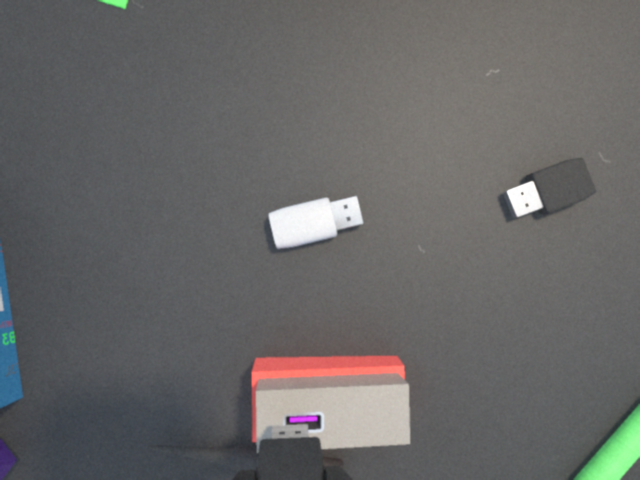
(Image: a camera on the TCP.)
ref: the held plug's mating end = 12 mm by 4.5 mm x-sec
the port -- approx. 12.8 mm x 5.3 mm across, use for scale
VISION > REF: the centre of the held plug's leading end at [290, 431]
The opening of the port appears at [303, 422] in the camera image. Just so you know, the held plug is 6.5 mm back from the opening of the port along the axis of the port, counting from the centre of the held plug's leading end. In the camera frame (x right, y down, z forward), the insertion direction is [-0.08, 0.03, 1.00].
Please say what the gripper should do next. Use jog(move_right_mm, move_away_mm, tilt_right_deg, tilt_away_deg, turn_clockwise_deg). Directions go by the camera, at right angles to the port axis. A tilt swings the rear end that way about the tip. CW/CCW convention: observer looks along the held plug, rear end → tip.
jog(4.9, 0.3, 1, -3, 0)
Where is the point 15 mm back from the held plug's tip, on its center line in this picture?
[290, 454]
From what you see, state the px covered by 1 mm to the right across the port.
2.8
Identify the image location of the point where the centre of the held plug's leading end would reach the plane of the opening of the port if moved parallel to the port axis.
[289, 423]
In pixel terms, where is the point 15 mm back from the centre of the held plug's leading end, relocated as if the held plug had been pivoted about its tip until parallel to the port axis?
[290, 452]
